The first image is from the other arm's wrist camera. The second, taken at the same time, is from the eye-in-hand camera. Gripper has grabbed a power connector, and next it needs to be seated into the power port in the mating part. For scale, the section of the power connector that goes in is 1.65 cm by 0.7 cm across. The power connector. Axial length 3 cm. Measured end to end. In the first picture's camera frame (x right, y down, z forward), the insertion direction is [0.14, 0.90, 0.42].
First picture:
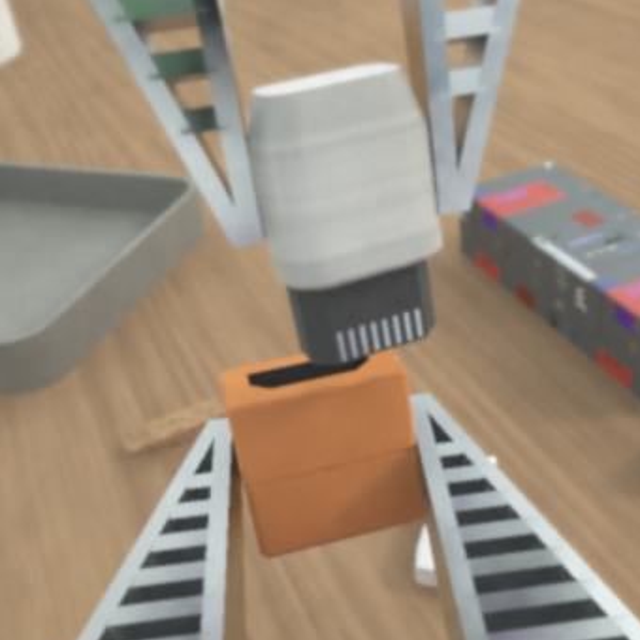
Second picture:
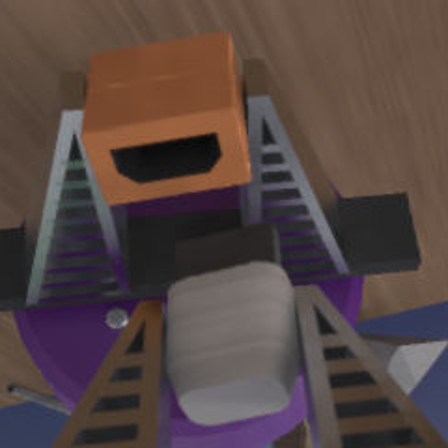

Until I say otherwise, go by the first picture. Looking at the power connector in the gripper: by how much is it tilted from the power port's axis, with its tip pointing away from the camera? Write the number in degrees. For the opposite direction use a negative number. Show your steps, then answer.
If it were straight, the power connector would be seen about 71° from end-on
It's seen about 67° from end-on
Its rear end leans 71 - 67 = 4° toward the camera, so its tip points away from the camera
Answer: 4
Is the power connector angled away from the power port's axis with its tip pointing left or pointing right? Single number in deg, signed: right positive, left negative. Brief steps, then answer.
Tip at [372, 342]
30 mm back along its center line: [326, 83]
If it were straight, that would be at [332, 80]
The difference has a component of 7.4 px left
At about 9.41 px/mm, that's 7.4 / 9.41 = 0.8 mm
Its rear end leans asin(0.8 / 30) = 2° that way, so its tip points right
Answer: 2
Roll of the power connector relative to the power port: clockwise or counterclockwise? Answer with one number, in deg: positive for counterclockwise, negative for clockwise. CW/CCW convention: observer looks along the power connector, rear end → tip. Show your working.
Across its tip, its midline runs from [309, 362] to [433, 323]
Matched to the power port, that would run from [307, 358] to [436, 326]
So it's rolled about 8° counterclockwise
Answer: 8
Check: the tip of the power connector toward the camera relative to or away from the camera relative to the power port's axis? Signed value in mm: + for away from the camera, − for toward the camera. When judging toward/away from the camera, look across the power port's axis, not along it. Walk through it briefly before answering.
The first picture: tip at [372, 342], power port at [309, 370]
The second picture: tip at [230, 244], power port at [168, 160]
Let g be the gap along the axis, d the offset away from the first picture's camera, and s the offset to the right in the first picture
s ≈ 8.7 mm
In the first picture it looks 1.9 mm out along the axis: 0.94 g + 0.35 d - 0.01 s = 1.9
In the second picture it looks 13.5 mm out along the axis: 0.61 g - 0.79 d - 0.09 s = 13.5
Solving: g = 6.9 mm, d = -12.8 mm
Answer: -12.8
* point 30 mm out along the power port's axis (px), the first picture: [266, 147]
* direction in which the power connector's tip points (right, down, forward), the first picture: [0.15, 0.86, 0.48]
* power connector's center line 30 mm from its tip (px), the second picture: [234, 399]
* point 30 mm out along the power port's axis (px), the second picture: [167, 298]
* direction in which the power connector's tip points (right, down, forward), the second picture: [-0.07, -0.77, 0.64]
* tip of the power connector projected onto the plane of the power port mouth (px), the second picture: [228, 216]
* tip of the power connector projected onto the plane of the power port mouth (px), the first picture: [380, 394]
